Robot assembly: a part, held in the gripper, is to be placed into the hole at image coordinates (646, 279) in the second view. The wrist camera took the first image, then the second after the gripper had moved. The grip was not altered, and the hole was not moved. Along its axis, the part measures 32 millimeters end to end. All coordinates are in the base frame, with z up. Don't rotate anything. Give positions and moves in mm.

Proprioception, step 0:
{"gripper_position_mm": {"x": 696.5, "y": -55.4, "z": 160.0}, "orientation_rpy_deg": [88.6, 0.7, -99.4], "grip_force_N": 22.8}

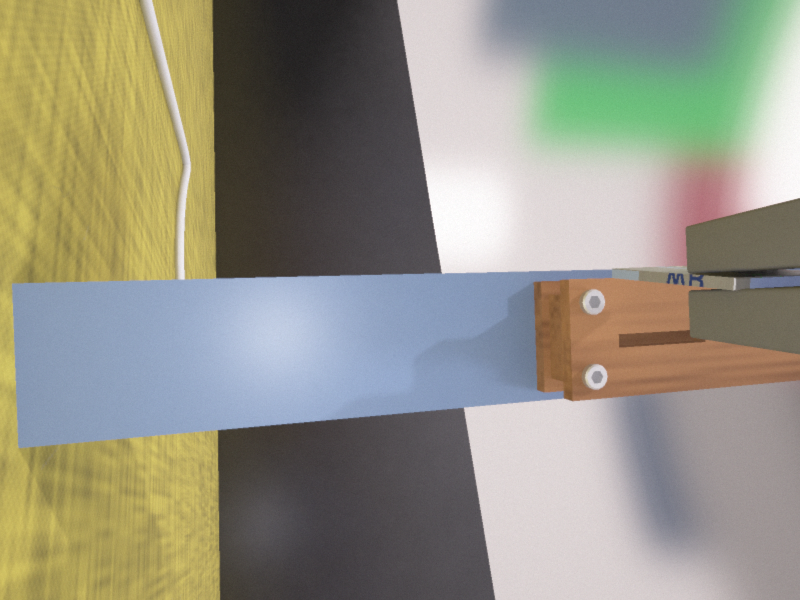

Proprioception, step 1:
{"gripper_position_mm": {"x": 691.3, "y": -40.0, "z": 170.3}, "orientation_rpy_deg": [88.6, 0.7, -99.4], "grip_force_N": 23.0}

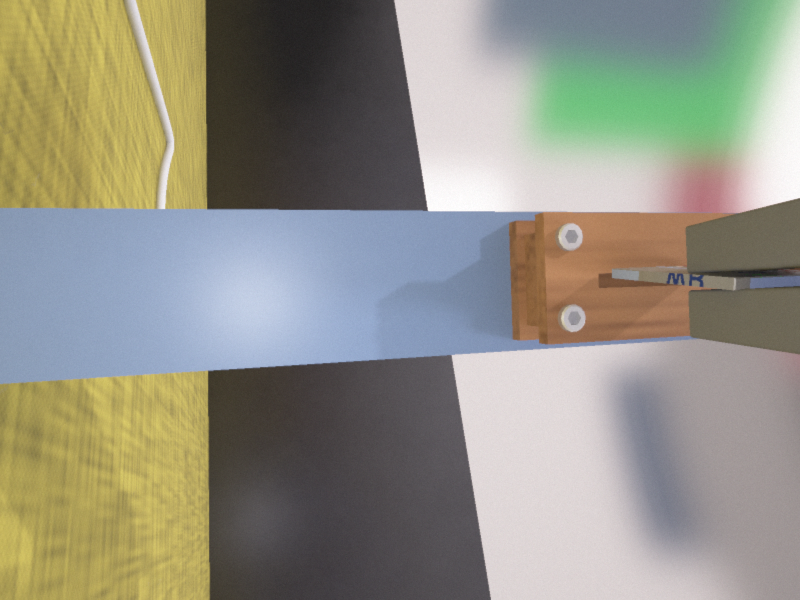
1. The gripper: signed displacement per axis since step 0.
{"x": -5.2, "y": 15.4, "z": 10.3}
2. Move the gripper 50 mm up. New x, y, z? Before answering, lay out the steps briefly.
Now at {"x": 691.3, "y": -40.0, "z": 170.3}
Move by {"x": 0.0, "y": 0.0, "z": 50.0}
x: 691.3 + 0.0 = 691.3
y: -40.0 + 0.0 = -40.0
z: 170.3 + 50.0 = 220.3
So: {"x": 691.3, "y": -40.0, "z": 220.3}
